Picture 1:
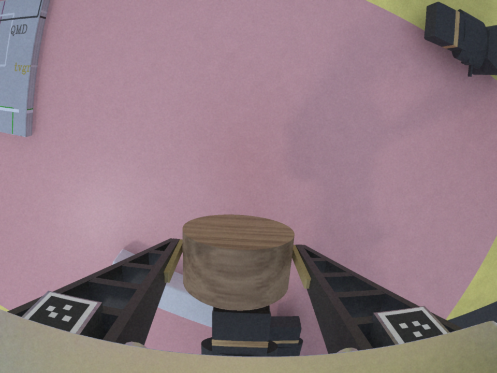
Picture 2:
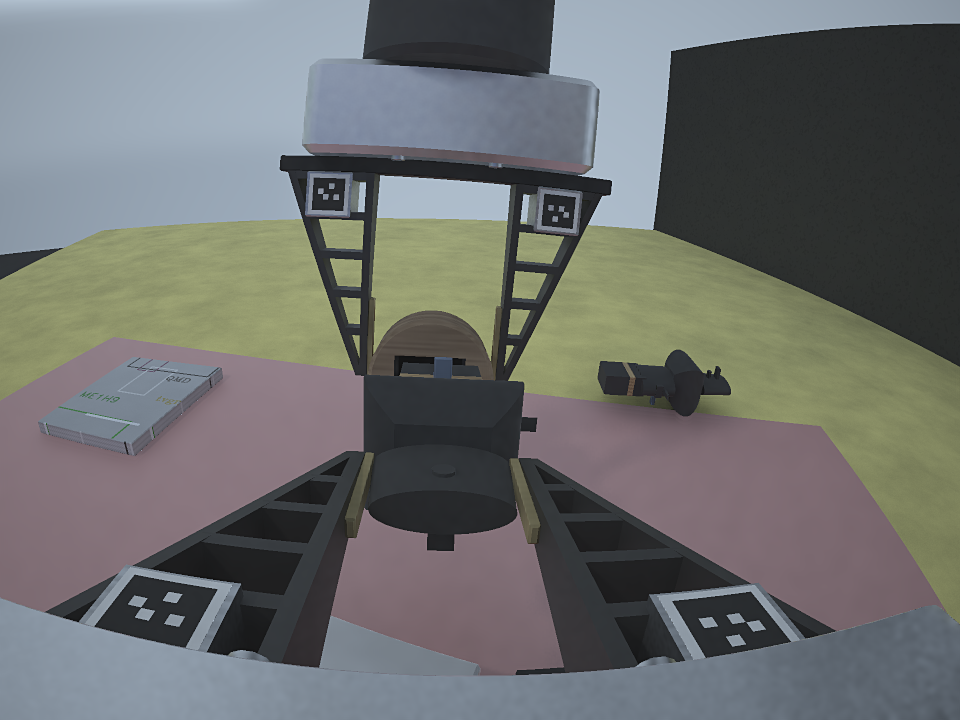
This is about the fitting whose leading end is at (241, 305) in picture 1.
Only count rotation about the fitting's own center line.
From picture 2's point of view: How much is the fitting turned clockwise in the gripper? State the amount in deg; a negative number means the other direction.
0

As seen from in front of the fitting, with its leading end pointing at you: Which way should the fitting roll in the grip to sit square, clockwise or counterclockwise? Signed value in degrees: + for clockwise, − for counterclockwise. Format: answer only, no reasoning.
0
